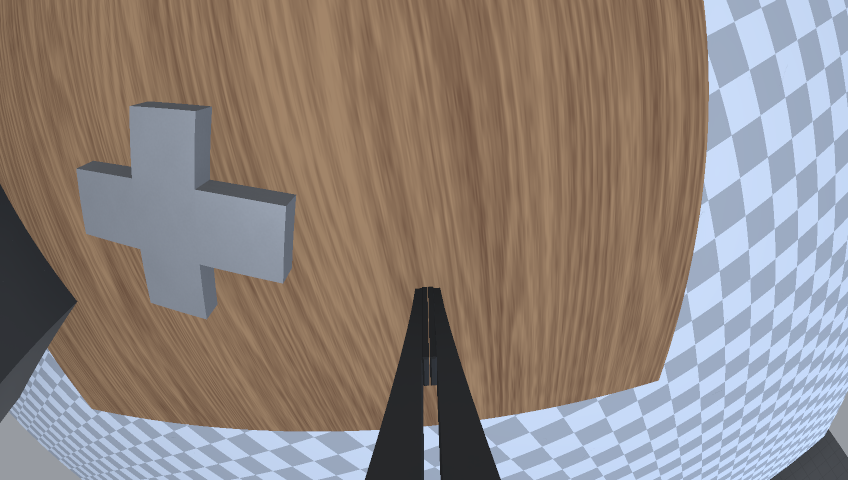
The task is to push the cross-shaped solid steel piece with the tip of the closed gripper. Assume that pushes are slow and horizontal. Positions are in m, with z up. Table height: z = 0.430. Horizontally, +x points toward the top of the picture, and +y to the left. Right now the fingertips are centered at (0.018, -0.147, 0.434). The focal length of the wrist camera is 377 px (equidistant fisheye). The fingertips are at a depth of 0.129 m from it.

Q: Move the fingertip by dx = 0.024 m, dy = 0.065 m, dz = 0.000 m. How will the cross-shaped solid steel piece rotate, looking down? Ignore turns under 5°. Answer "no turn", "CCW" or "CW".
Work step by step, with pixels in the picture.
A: The push goes from (428, 299) to (238, 238).
In the picture, it goes mostly left.
The center of mass is at (172, 215).
The push's line passes through the center of mass.
Pushing left, through the center of mass, slides it with almost no turn.
Answer: no turn

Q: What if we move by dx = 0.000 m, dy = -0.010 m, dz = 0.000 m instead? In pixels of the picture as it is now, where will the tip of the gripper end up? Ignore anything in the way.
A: (457, 299)
